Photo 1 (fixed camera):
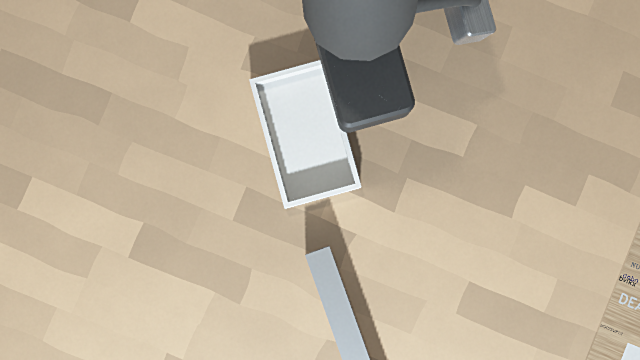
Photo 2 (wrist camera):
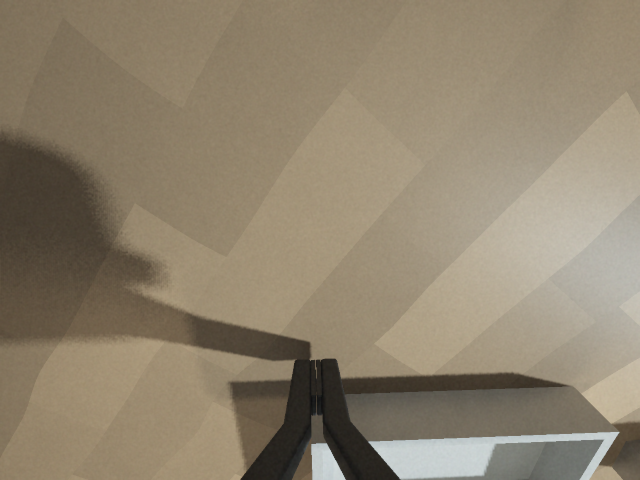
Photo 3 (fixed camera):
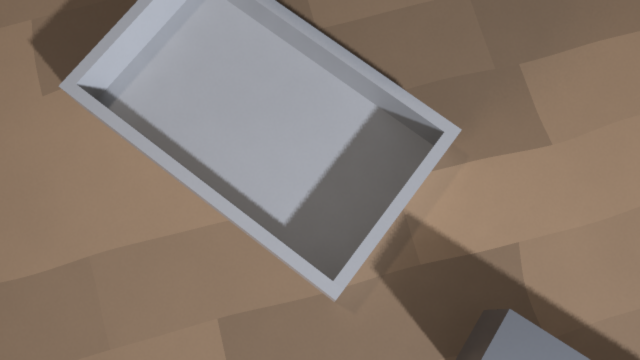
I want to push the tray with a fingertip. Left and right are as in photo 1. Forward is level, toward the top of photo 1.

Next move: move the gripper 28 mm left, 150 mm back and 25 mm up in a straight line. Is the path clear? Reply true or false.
false
